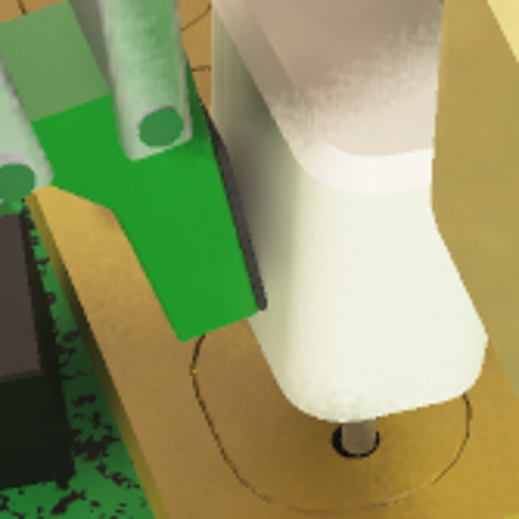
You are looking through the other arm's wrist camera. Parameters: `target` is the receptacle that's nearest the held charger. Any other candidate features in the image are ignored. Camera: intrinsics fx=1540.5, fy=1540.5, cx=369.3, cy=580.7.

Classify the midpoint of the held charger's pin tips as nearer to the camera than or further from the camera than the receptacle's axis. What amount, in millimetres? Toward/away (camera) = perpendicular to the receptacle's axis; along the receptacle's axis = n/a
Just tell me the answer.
1.0 mm nearer

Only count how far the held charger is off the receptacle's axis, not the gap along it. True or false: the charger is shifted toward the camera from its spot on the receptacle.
True

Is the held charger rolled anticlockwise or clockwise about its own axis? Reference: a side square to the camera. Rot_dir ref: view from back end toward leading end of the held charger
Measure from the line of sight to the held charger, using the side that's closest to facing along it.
anticlockwise

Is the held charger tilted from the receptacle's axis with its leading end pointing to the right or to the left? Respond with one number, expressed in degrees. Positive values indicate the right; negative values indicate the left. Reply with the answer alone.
-7

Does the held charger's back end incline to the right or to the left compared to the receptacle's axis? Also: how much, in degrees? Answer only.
7° right

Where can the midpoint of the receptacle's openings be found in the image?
[329, 388]

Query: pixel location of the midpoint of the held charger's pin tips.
[331, 392]

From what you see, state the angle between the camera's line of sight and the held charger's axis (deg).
43

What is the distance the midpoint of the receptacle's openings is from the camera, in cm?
20.7 cm

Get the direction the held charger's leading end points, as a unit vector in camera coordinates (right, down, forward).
[-0.09, 0.58, 0.81]

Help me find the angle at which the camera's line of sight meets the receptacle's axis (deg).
41

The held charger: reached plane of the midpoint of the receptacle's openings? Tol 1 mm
yes

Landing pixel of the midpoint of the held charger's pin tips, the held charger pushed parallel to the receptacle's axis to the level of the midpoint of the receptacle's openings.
[332, 394]
